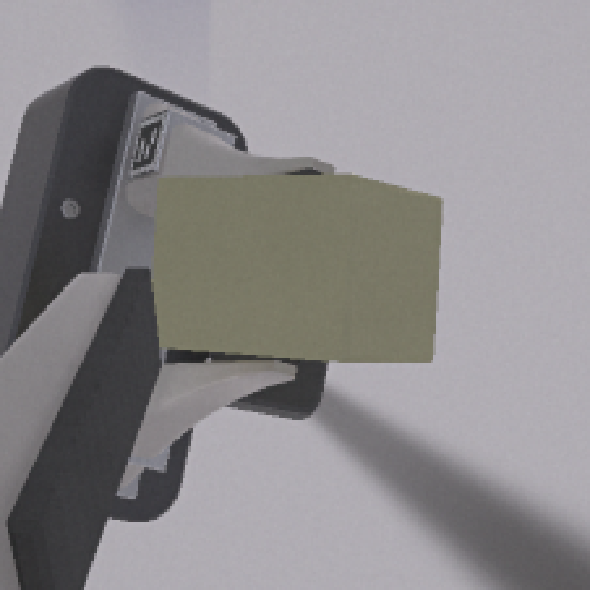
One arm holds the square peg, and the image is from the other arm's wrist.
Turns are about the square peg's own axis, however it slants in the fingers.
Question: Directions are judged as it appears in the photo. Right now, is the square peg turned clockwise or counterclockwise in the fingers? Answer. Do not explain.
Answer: counterclockwise
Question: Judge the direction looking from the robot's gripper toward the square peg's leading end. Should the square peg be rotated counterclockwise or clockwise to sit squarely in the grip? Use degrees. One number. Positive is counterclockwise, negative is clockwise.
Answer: 13
